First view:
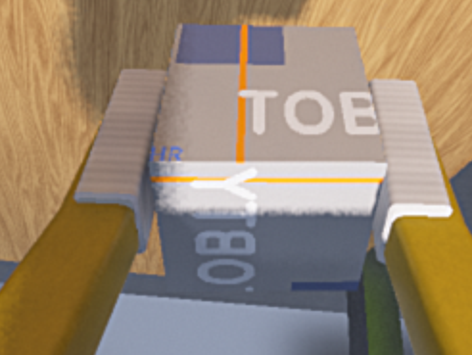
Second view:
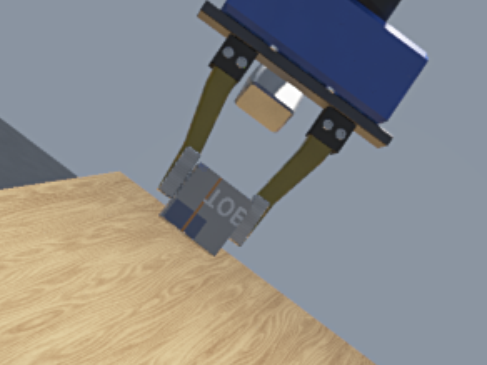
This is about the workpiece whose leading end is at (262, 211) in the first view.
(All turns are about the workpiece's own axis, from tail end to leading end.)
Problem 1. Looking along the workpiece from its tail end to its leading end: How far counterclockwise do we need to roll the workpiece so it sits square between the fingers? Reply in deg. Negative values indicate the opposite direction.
-3
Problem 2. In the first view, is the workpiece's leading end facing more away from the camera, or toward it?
away
